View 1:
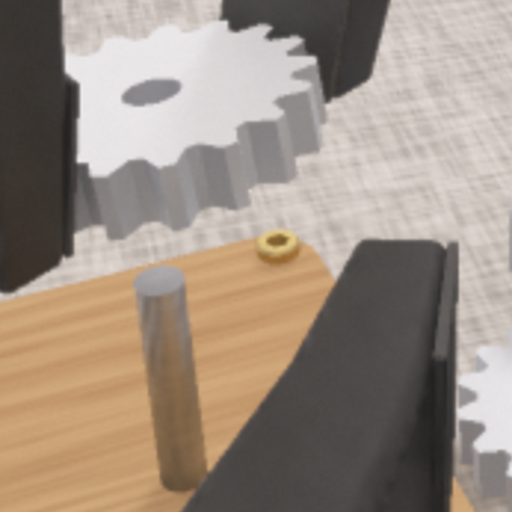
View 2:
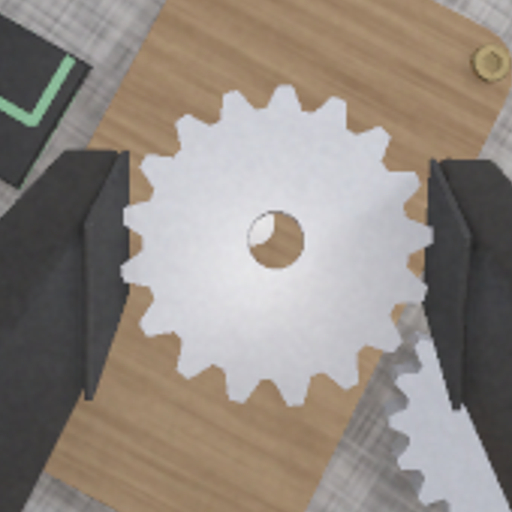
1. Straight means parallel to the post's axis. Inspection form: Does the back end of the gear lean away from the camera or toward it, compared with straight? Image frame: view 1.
The back end leans 4° away from the camera.
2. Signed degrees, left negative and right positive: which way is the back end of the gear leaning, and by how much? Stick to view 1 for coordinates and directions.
-6°
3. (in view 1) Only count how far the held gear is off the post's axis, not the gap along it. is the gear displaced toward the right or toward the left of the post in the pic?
toward the right
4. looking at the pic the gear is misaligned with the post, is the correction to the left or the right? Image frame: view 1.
to the left
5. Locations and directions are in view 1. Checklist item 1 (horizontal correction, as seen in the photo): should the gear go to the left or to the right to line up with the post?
Left
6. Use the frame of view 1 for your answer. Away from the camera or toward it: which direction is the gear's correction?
Toward the camera.
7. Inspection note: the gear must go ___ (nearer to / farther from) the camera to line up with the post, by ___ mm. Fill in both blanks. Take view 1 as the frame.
Nearer to, 1.0 mm
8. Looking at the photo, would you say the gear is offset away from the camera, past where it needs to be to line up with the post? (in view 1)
Yes
